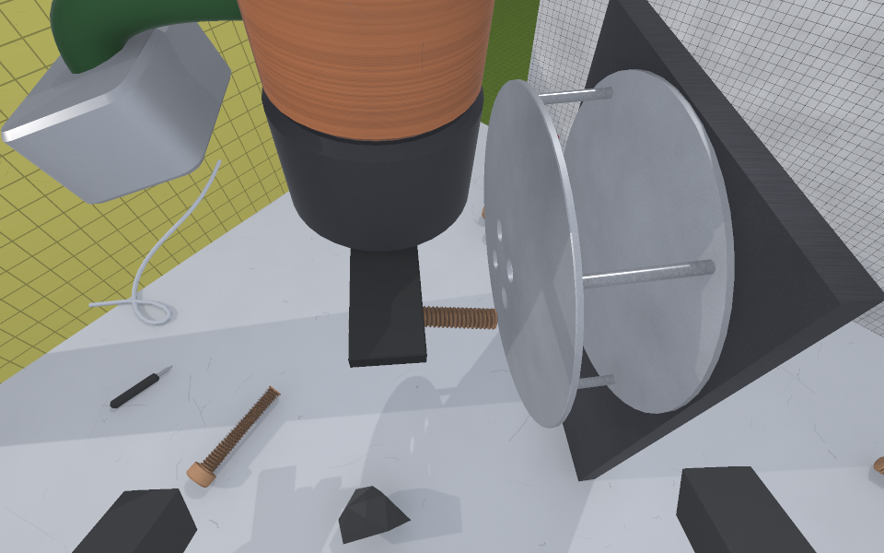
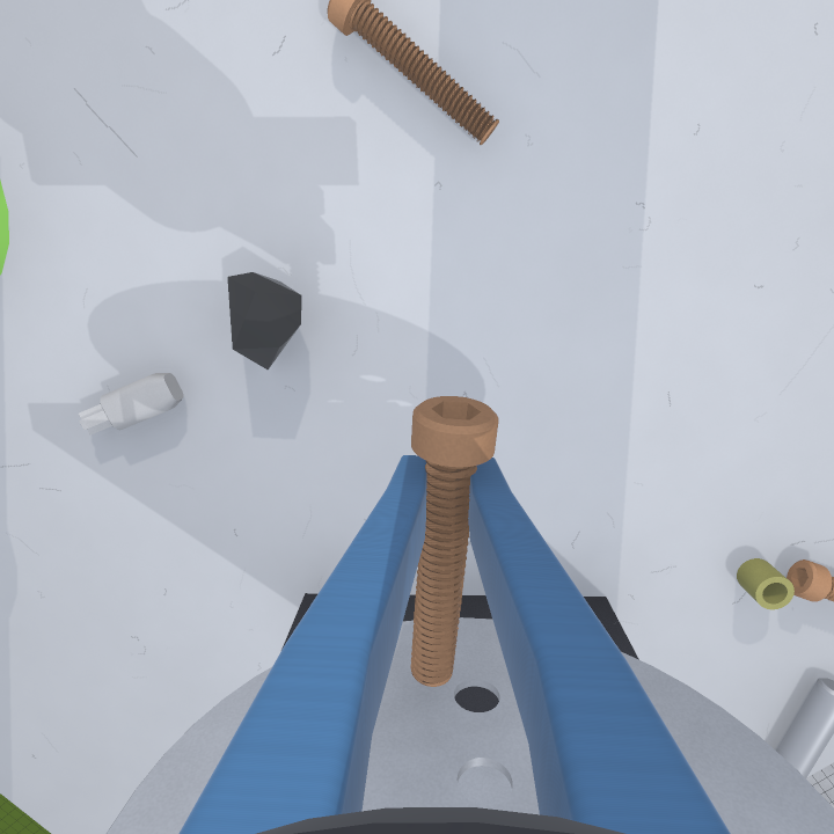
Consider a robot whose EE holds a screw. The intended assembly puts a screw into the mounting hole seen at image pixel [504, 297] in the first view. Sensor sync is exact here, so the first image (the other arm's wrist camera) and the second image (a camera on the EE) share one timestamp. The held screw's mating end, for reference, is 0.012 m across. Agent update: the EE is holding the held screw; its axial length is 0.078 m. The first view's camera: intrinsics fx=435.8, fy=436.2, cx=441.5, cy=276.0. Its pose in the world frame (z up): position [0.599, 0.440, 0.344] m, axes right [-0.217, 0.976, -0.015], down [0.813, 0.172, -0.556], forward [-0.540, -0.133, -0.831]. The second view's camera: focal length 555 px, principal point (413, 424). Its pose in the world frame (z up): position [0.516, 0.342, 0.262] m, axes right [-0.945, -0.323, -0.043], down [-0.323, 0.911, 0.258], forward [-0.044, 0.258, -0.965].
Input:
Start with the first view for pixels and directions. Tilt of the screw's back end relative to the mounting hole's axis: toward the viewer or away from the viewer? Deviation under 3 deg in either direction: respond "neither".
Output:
toward
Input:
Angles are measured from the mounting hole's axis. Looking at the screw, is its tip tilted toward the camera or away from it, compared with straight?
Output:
away
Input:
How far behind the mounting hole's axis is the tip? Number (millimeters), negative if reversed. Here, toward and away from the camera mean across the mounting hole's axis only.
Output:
-5.9
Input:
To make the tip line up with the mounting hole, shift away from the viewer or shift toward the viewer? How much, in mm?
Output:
away, 5.9 mm
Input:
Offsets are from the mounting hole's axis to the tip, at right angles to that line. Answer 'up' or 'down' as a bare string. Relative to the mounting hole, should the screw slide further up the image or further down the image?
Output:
up
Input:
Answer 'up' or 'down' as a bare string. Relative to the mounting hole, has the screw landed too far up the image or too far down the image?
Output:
down
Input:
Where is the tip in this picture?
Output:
(494, 319)
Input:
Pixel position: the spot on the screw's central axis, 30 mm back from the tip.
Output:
(440, 317)
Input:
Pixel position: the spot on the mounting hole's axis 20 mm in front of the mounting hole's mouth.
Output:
(469, 302)
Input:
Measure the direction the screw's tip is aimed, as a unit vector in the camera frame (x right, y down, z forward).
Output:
[0.99, 0.05, 0.16]
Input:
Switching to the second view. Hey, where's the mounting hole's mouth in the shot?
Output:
(476, 695)
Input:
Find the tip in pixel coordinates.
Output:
(431, 669)
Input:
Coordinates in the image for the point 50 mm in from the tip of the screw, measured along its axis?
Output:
(445, 518)
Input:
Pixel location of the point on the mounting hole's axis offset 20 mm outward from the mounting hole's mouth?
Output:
(477, 632)
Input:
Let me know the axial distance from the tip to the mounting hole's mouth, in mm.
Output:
7.9 mm
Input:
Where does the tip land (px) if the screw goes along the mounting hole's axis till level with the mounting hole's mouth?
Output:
(431, 694)
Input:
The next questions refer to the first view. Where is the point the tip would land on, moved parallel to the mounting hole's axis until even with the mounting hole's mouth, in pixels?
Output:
(508, 317)
